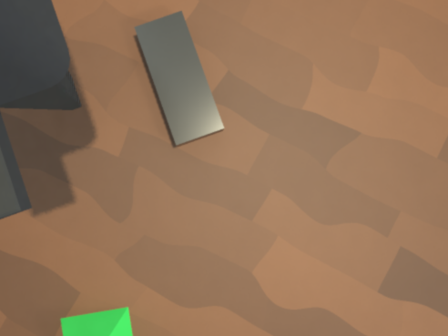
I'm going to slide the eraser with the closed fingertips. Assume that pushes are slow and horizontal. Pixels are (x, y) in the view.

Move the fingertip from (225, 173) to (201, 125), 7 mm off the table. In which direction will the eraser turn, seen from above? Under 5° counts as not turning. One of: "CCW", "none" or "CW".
none
